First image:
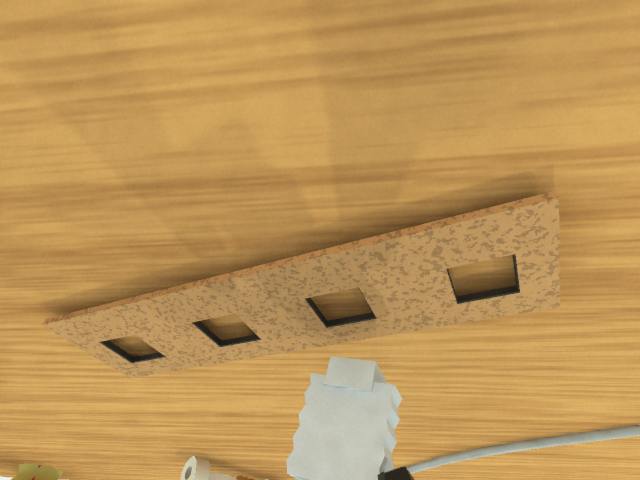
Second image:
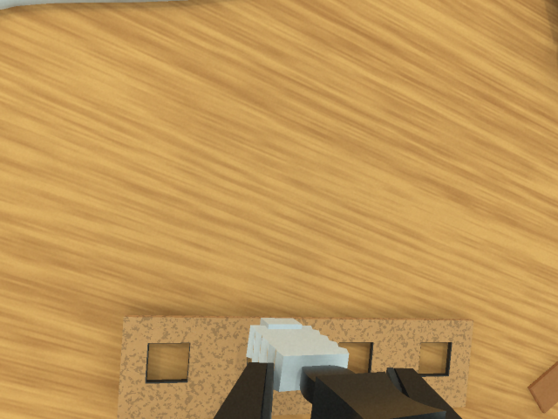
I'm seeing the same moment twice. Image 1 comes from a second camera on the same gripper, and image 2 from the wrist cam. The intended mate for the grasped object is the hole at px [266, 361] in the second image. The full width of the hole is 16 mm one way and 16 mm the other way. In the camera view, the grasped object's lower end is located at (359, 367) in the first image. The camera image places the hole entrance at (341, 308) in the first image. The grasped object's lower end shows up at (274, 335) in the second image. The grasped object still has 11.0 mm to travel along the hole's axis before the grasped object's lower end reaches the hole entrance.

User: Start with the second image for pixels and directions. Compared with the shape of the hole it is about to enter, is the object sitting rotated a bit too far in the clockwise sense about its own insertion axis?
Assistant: Yes
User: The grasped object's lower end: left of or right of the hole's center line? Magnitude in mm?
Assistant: 6.7 mm right
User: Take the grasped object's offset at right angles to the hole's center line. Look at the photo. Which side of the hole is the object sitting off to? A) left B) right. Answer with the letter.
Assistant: B
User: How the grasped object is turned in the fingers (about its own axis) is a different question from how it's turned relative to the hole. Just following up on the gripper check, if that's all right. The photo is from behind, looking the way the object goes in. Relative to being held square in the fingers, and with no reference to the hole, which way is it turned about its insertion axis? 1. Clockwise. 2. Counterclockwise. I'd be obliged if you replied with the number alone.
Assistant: 1
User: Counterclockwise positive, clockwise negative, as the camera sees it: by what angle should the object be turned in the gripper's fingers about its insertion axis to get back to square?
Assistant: 7°
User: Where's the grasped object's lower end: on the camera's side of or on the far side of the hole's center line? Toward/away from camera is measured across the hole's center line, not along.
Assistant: Camera's side
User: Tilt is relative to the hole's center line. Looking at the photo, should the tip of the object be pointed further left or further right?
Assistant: It should be pointed further right.
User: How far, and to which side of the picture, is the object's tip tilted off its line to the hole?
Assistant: 13° to the left
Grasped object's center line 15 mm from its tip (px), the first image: (349, 418)
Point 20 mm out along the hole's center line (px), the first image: (340, 372)
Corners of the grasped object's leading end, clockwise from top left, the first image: (332, 356), (375, 361), (385, 378), (345, 373)
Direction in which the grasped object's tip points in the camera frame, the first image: [0.25, -0.78, 0.57]
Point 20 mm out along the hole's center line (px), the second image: (274, 387)
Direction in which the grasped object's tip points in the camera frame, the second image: [-0.41, -0.02, 0.91]
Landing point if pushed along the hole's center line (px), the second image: (269, 324)
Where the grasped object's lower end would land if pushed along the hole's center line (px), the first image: (358, 335)
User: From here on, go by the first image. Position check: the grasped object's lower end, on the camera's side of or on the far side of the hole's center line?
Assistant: Far side
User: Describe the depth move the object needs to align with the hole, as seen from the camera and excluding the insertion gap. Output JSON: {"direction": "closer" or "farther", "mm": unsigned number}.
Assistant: {"direction": "closer", "mm": 15.1}
